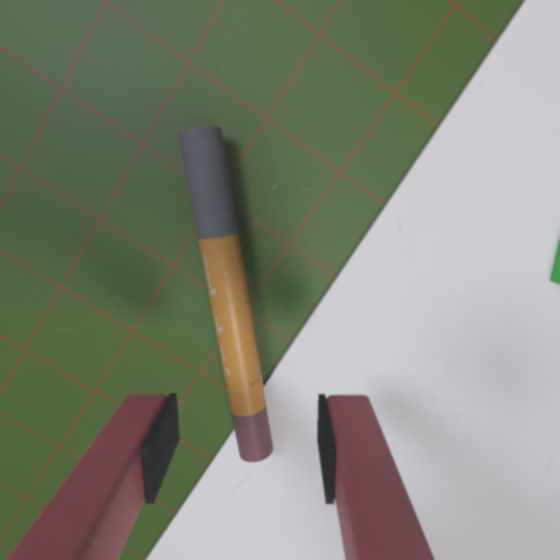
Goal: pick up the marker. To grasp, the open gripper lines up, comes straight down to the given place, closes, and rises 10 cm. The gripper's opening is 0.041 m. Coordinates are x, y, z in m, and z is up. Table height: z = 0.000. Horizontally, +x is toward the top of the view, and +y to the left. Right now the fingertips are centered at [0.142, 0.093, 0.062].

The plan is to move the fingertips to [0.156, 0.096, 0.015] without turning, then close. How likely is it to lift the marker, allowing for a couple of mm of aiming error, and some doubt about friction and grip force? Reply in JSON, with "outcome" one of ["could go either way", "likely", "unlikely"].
{"outcome": "unlikely"}

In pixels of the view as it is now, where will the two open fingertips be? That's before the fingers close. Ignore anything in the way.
[198, 318] and [300, 318]

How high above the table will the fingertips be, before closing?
0.015 m

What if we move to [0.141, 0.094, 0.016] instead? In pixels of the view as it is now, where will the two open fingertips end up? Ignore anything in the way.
[205, 352] and [305, 352]

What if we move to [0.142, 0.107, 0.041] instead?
[154, 381] and [272, 382]

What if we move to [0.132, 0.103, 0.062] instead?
[147, 443] and [283, 444]
